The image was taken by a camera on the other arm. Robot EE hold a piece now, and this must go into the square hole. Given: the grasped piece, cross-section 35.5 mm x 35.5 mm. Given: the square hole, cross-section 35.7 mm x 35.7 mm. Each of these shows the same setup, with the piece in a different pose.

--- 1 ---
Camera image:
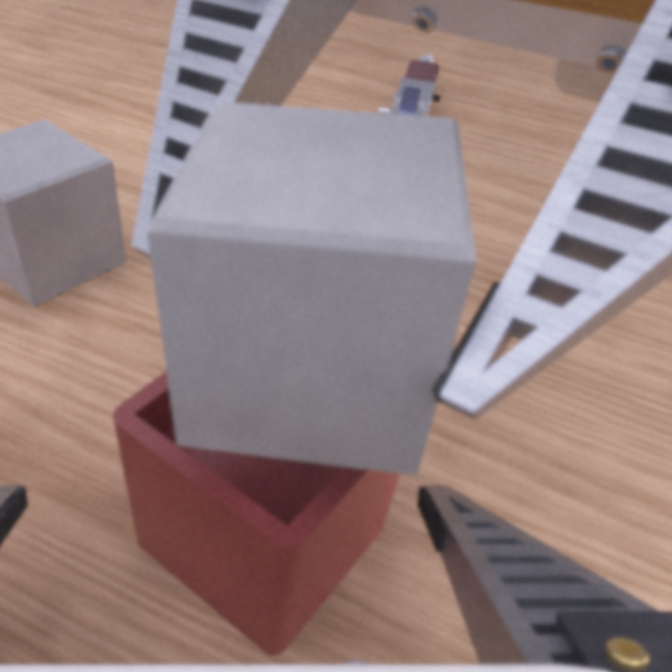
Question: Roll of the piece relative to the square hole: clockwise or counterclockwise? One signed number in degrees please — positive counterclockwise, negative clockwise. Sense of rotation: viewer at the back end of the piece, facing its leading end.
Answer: 30

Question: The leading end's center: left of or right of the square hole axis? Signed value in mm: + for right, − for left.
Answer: 6

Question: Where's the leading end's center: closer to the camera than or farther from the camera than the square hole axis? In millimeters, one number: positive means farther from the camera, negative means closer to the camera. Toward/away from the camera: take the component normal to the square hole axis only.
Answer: -5

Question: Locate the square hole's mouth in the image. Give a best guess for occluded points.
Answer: (271, 408)

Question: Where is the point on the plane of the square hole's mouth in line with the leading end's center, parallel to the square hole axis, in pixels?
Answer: (301, 430)

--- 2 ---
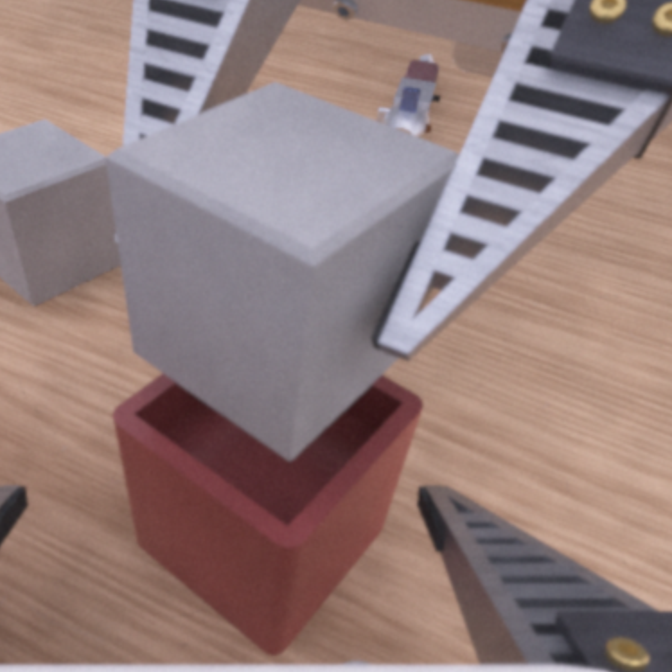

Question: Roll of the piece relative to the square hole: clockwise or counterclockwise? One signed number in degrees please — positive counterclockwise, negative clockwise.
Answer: -1

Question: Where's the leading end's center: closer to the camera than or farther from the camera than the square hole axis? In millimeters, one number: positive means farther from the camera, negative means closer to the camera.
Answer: 5

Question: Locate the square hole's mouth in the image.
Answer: (271, 408)

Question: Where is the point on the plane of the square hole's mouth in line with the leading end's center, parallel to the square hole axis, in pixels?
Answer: (272, 389)
